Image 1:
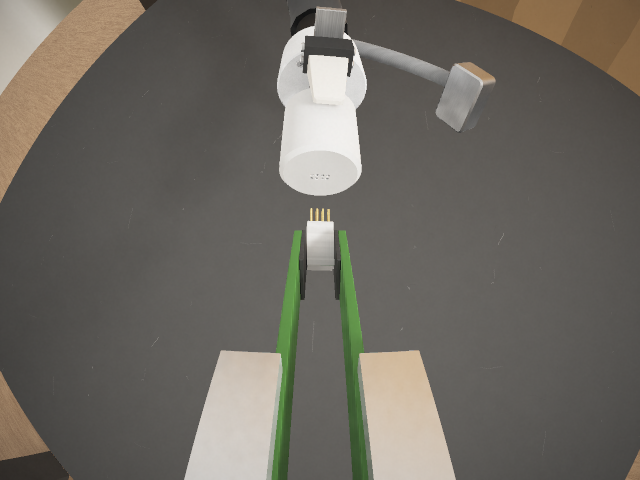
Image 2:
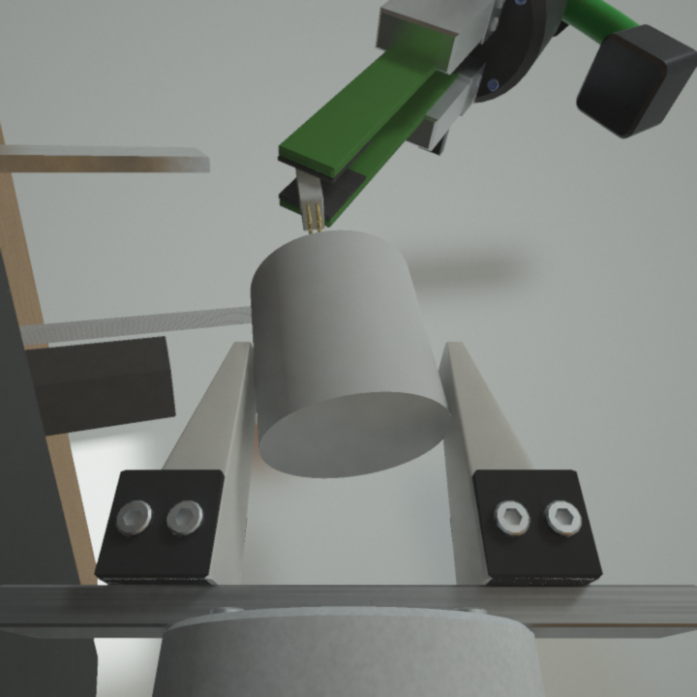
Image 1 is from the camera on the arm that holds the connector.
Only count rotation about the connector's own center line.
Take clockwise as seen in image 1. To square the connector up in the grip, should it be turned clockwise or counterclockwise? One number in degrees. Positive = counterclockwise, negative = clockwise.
5

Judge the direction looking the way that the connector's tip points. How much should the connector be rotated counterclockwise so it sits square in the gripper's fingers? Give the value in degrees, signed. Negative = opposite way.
5

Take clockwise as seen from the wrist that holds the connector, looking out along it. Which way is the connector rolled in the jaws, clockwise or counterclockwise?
clockwise

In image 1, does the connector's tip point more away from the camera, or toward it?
away
